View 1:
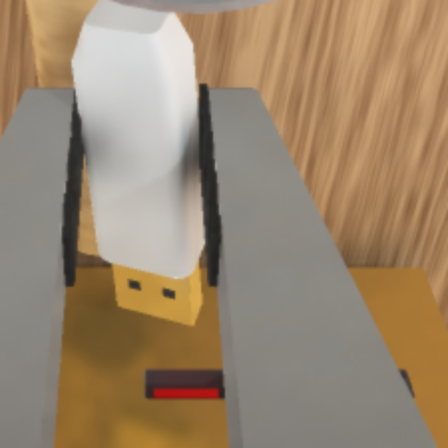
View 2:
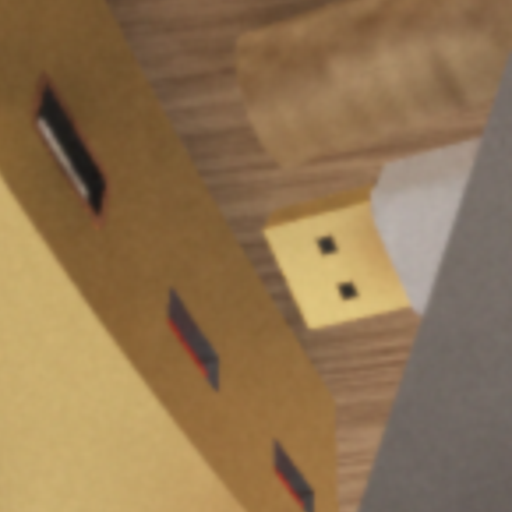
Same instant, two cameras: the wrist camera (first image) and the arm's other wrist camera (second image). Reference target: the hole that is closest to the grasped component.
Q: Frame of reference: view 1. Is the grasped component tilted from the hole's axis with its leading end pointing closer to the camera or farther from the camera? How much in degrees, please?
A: 4 degrees farther
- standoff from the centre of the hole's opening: 12.0 mm
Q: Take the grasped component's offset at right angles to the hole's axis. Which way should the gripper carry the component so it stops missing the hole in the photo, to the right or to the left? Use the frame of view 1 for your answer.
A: It should carry it to the right.
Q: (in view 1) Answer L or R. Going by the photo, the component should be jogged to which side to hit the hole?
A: R
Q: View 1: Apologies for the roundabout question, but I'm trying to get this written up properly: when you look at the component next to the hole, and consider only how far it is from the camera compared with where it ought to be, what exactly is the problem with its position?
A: It's too far from the camera
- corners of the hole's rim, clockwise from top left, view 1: (144, 369), (226, 369), (229, 398), (144, 398)
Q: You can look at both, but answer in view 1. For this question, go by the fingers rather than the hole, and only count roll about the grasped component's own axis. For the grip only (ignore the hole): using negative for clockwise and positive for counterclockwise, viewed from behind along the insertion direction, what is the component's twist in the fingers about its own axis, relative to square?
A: -21°
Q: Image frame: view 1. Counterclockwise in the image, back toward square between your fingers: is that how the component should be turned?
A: Yes
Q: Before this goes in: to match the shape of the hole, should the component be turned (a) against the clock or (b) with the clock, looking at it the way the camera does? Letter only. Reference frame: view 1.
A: a
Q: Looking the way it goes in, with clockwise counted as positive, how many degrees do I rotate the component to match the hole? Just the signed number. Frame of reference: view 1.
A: -21
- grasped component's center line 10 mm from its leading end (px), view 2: (381, 247)
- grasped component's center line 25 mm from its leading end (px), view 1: (145, 174)
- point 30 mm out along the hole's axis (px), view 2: (477, 279)
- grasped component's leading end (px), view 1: (159, 304)
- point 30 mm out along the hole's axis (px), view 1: (189, 224)
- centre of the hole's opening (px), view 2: (194, 341)
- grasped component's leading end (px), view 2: (290, 270)
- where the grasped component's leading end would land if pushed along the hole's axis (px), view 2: (180, 293)
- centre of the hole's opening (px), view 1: (185, 383)
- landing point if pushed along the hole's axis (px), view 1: (159, 364)
